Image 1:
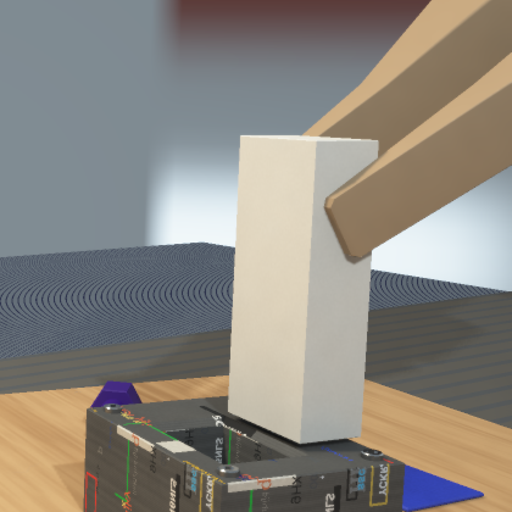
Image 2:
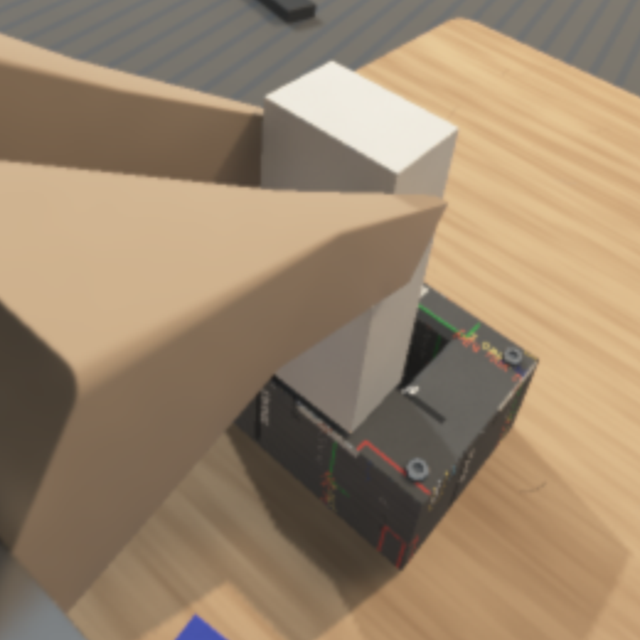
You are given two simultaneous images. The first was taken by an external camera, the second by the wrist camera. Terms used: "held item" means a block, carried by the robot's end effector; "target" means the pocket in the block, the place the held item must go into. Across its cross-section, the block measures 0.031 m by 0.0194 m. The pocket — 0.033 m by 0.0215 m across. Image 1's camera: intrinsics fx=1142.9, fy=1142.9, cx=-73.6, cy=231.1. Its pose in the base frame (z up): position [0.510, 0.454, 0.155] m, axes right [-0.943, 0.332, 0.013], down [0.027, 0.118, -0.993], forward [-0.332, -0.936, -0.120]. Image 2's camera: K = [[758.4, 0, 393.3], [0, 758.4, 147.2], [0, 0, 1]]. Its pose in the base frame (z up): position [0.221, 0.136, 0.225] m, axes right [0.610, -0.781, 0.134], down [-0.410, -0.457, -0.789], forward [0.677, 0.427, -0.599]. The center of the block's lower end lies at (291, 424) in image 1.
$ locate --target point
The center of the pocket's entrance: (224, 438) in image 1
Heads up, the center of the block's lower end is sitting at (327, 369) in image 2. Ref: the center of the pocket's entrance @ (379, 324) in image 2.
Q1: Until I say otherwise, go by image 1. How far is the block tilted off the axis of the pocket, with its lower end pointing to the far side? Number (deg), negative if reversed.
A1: 0
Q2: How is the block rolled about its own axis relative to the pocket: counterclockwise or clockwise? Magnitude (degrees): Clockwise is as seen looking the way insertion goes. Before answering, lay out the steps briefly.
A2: Across its lower end, its midline runs from (262, 427) to (321, 421)
Matched to the pocket, that would run from (261, 427) to (321, 421)
So it's rolled about 1° counterclockwise
Final answer: 1° counterclockwise
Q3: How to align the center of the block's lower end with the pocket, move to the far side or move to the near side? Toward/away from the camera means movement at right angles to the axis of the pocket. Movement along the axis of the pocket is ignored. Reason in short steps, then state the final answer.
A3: Image 1: lower end at (291, 424), pocket at (224, 438)
Image 2: lower end at (327, 369), pocket at (379, 324)
Let g be the gap along the axis, d the offset away from image 1's camera, and s the offset to the right in image 1
s ≈ 17.1 mm
In image 1 it looks 5.4 mm out along the axis: 0.96 g + 0.28 d - 0.01 s = 5.4
In image 2 it looks -13.0 mm out along the axis: 0.64 g - 0.7 d - 0.3 s = -13.0
Solving: g = 2.0 mm, d = 13.1 mm
Final answer: near side
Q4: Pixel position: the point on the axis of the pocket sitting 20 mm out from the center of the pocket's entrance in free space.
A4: (228, 364)
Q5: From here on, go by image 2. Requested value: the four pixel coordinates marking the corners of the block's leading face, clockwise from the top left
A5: (253, 358), (306, 313), (400, 381), (350, 434)
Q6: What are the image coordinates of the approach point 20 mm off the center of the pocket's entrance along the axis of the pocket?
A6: (389, 273)
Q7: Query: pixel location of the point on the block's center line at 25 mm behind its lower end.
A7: (336, 301)
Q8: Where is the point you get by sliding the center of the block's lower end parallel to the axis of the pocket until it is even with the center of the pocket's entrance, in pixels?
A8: (326, 374)
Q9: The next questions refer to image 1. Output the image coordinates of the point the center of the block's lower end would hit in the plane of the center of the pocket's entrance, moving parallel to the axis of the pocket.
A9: (291, 431)
